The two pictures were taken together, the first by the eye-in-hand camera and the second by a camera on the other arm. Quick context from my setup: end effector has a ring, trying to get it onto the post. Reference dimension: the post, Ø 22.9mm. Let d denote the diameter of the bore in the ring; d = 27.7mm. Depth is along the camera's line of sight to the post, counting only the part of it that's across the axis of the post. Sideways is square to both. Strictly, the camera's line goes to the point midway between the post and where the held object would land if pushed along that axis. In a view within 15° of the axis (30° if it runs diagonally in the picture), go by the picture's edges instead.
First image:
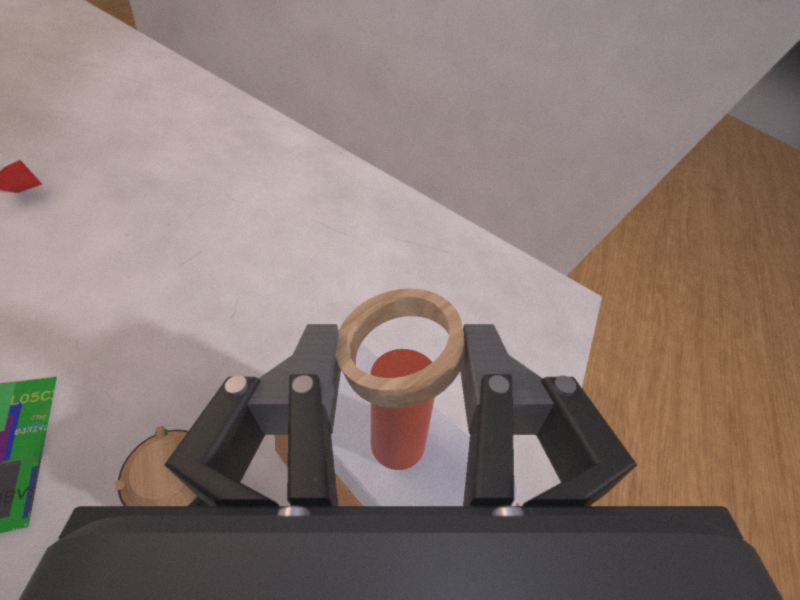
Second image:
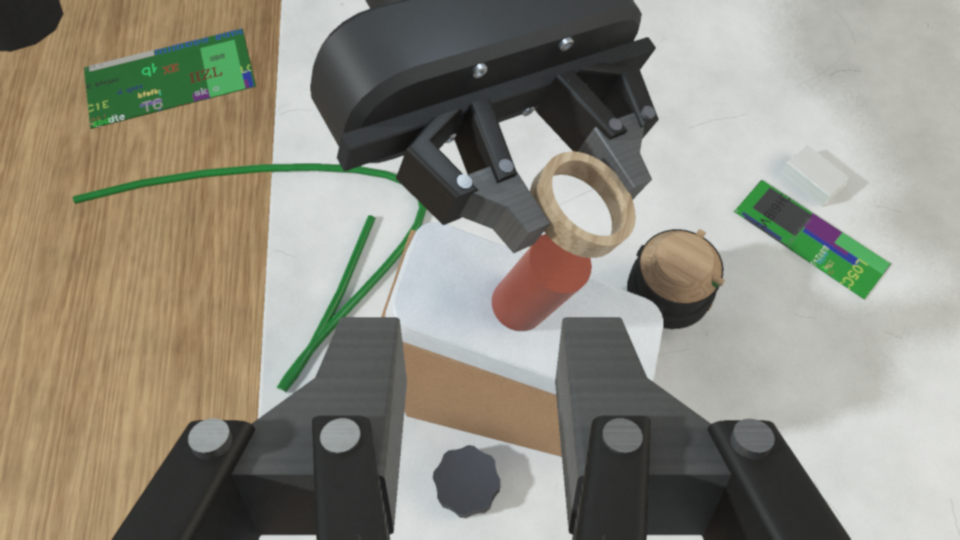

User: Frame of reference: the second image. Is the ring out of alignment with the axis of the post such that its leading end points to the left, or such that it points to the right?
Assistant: Left
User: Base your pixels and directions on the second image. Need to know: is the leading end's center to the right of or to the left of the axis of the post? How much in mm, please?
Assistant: 7.9 mm left
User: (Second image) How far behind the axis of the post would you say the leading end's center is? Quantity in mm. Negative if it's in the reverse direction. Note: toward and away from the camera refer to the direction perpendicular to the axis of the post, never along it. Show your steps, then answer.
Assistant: The second image: leading end at [575, 211], post at [560, 261]
The first image: leading end at [403, 353], post at [404, 374]
Let g be the gap along the axis, d the offset away from the second image's camera, and s the offset to the right in the second image
s ≈ -7.9 mm
In the second image it looks 14.8 mm out along the axis: 0.5 g + 0.86 d + 0.03 s = 14.8
In the first image it looks 6.0 mm out along the axis: 0.59 g - 0.33 d + 0.74 s = 6.0
Solving: g = 22.5 mm, d = 4.4 mm
Answer: 4.4
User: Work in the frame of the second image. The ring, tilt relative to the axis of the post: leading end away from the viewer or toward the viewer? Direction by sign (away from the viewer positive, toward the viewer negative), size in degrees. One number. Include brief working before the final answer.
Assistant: If it were straight, the ring would be seen about 34° from end-on
It's seen about 48° from end-on
Its back end leans 48 - 34 = 14° away from the viewer, so its leading end points toward the viewer
Answer: -14
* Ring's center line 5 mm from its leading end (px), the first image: [399, 341]
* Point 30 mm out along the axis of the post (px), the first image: [410, 311]
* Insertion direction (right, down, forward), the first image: [-0.05, 0.73, 0.68]
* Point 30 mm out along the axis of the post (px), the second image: [595, 226]
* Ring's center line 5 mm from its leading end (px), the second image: [584, 203]
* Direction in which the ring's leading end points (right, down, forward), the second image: [-0.44, 0.46, 0.77]
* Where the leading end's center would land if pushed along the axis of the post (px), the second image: [551, 238]
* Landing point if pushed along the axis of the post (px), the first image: [399, 397]
